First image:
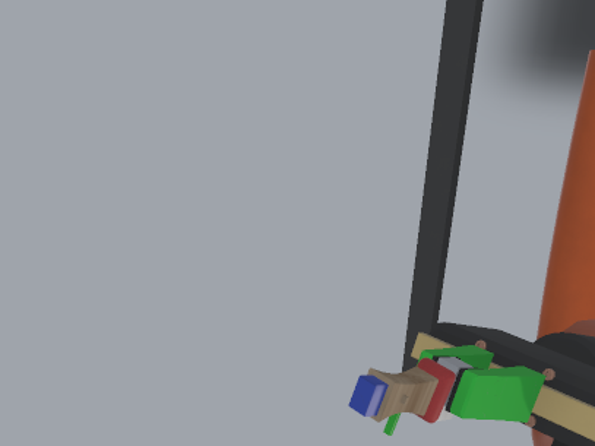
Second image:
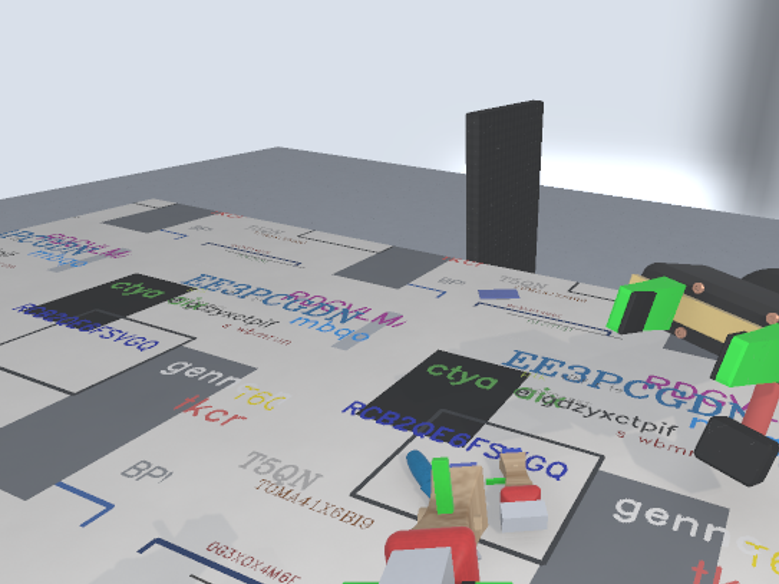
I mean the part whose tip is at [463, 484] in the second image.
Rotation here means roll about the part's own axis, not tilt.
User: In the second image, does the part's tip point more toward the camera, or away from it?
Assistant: Away

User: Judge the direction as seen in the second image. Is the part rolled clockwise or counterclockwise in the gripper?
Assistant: Counterclockwise

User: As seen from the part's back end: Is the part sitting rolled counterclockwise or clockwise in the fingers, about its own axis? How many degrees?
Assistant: Counterclockwise, 4 deg
